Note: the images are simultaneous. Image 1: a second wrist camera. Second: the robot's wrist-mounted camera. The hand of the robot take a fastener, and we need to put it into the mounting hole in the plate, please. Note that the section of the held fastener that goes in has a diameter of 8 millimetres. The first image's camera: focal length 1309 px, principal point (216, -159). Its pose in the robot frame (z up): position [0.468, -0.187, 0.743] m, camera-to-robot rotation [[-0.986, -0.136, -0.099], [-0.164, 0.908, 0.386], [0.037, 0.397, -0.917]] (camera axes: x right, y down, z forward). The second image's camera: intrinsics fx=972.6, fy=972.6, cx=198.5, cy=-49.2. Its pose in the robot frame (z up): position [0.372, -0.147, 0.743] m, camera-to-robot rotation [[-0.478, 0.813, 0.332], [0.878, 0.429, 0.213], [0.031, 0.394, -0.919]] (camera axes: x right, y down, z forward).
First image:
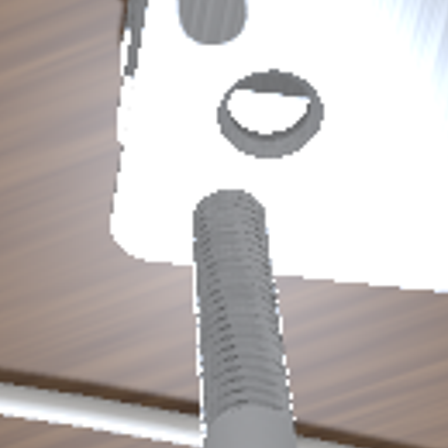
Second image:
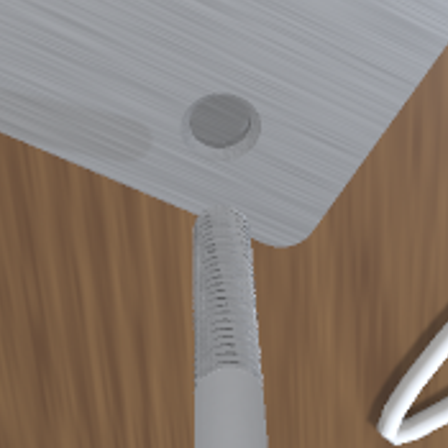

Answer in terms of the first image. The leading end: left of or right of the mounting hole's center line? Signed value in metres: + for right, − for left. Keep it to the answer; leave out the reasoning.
-0.0057
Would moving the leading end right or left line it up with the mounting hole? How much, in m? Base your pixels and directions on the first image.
0.0057 m right
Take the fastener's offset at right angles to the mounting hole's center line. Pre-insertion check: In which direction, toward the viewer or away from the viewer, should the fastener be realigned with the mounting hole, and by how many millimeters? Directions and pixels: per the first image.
Toward the viewer, 0.7 mm
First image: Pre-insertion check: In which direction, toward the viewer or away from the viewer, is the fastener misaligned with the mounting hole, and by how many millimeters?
Away from the viewer, 0.7 mm
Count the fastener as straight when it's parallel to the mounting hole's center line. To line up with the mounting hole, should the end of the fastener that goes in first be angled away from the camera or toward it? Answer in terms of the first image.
toward
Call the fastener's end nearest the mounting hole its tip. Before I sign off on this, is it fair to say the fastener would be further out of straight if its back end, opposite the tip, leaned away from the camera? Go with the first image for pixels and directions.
No
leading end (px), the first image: (228, 217)
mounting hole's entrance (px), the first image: (270, 115)
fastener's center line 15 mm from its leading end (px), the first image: (238, 319)
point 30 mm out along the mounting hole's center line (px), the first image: (294, 302)
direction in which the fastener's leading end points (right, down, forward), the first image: [-0.05, -0.37, 0.93]
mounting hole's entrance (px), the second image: (220, 128)
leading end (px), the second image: (221, 227)
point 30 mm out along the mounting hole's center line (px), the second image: (233, 262)
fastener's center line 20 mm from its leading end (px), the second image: (226, 332)
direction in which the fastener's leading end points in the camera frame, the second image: [-0.01, -0.37, 0.93]
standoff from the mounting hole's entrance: 0.0162 m
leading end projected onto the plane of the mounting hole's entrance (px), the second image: (216, 159)
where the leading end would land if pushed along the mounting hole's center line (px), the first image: (222, 124)
